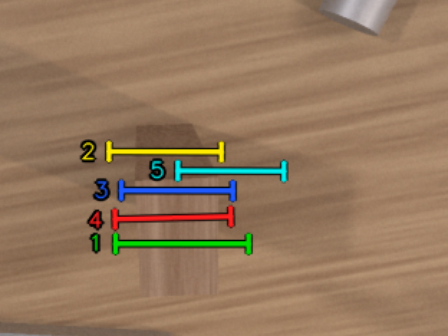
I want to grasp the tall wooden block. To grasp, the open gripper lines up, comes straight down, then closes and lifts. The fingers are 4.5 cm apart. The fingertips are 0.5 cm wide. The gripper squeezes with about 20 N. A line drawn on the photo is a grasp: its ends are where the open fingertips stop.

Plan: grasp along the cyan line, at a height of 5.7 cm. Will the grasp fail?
Yes.
